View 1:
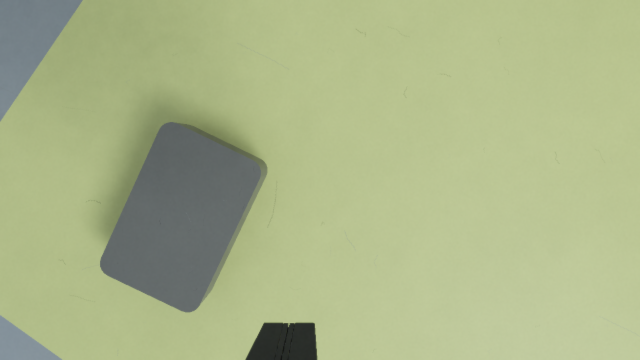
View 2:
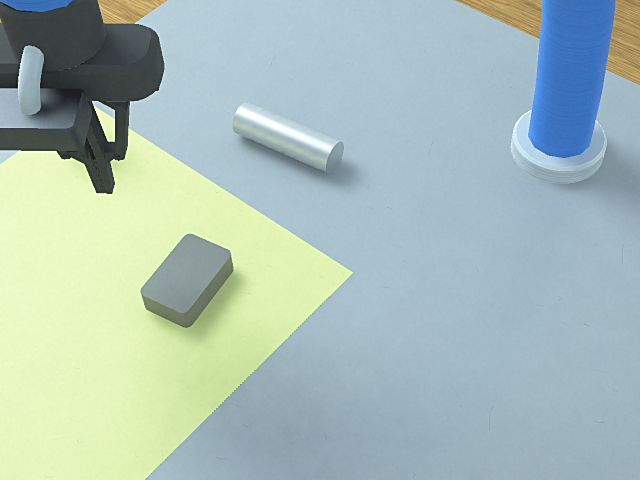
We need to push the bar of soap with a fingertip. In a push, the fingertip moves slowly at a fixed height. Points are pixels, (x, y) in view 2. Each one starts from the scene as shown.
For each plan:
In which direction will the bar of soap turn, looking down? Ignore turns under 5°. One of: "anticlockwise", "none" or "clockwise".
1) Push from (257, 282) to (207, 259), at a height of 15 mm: anticlockwise
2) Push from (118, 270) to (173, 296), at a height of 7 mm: anticlockwise
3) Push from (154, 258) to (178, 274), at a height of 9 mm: none
